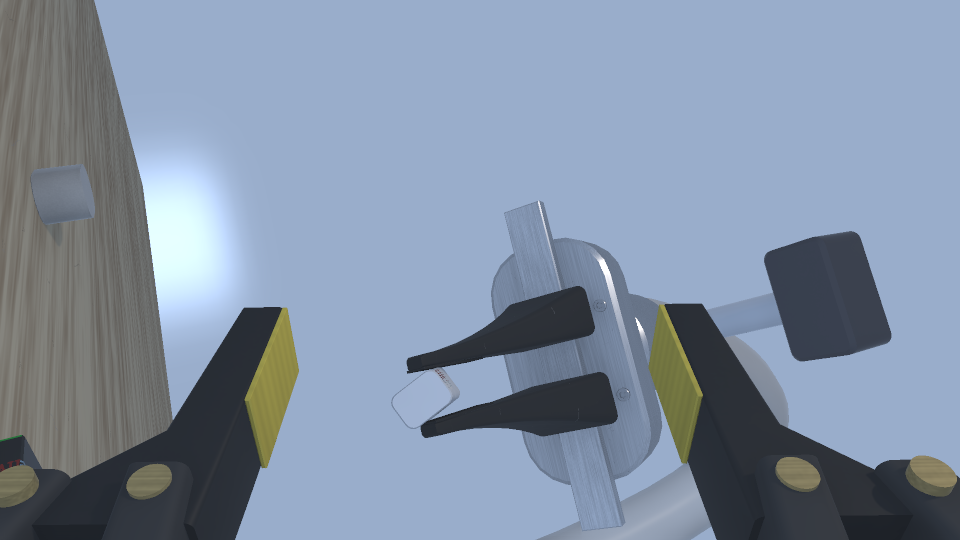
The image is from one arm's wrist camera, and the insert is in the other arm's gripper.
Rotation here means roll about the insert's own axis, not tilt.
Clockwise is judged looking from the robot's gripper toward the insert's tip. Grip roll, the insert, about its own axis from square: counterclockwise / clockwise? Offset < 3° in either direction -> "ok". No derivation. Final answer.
clockwise
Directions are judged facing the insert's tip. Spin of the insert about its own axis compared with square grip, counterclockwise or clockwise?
counterclockwise
